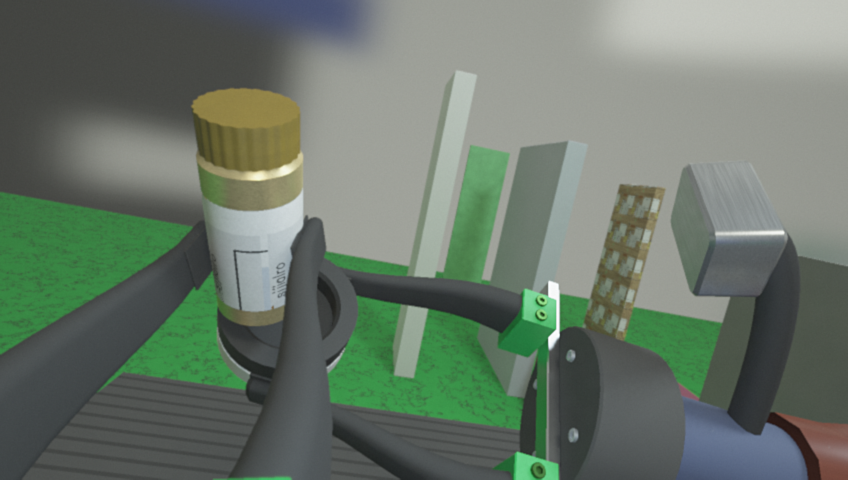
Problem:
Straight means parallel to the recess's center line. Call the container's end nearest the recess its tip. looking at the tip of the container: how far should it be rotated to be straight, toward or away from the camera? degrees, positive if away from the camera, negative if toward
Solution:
+15°
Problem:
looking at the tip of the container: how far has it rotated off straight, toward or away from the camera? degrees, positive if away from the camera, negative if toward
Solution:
-15°
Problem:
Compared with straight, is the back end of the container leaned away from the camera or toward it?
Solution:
Away from the camera
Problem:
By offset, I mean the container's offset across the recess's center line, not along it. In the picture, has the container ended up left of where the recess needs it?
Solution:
Yes
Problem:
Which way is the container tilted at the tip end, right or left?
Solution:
Right
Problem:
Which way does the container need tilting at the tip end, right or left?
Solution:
Left
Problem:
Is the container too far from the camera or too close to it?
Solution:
Too close to the camera, by 6 mm.
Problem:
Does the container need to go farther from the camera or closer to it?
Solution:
Farther from the camera, by 6 mm.
